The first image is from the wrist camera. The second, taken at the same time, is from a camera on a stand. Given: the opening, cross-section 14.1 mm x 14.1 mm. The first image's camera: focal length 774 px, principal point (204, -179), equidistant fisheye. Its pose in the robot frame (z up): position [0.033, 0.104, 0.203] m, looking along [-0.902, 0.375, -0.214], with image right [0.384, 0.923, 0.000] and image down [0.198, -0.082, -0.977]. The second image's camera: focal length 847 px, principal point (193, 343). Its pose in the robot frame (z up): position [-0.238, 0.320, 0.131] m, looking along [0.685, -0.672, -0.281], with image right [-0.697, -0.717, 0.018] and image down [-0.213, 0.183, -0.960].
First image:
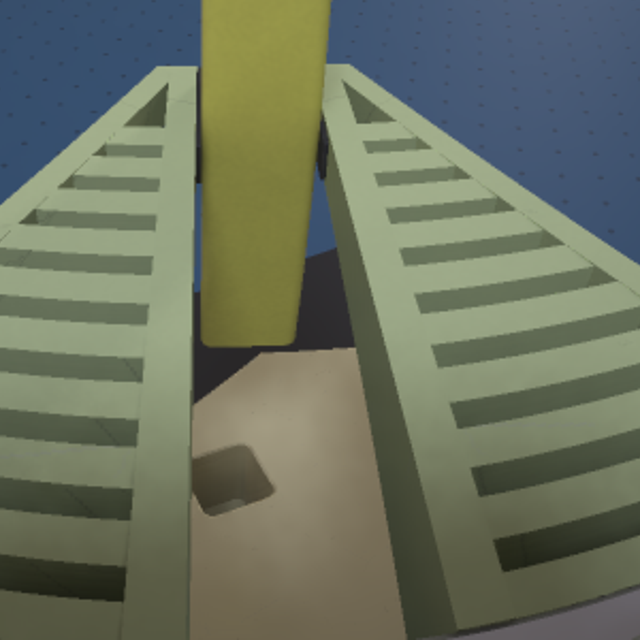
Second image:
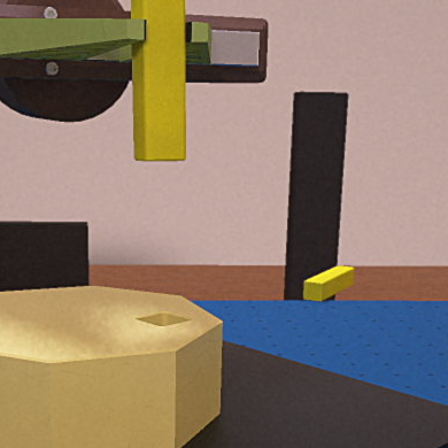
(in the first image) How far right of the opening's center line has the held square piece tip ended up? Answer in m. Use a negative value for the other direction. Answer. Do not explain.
0.0019
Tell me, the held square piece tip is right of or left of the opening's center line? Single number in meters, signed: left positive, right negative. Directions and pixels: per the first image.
-0.0019
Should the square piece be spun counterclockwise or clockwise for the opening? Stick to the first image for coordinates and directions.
Counterclockwise
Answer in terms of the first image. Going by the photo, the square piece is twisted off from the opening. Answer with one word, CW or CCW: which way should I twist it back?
CCW
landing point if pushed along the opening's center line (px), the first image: (237, 474)
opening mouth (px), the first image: (227, 478)
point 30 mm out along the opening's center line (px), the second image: (164, 227)
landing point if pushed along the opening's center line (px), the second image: (158, 319)
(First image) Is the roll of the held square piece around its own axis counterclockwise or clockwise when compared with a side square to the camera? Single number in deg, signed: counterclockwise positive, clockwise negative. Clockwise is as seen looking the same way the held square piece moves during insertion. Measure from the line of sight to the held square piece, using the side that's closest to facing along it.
5
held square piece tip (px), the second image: (159, 160)
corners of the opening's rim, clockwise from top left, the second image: (133, 317), (164, 311), (193, 319), (161, 326)
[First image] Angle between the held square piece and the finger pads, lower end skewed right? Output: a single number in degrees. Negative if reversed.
0
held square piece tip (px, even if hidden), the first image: (246, 314)
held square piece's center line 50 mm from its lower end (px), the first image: (261, 34)
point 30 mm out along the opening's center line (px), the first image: (230, 396)
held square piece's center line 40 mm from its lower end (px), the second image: (157, 23)
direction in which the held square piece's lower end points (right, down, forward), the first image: [0.00, 0.97, 0.26]
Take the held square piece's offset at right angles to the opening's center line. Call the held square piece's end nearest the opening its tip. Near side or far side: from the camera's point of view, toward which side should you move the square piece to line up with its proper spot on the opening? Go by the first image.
Near side
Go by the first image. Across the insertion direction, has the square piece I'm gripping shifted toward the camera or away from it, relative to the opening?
It has shifted away from the camera.
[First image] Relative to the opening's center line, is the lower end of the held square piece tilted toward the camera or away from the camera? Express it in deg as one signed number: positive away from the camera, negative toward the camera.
3
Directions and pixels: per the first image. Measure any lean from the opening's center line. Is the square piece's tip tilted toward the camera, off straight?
No.
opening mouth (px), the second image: (163, 318)
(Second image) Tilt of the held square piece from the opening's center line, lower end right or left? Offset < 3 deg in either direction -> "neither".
neither
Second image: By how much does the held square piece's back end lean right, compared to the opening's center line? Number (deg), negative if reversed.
-1
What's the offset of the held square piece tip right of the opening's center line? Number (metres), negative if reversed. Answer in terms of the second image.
-0.0015
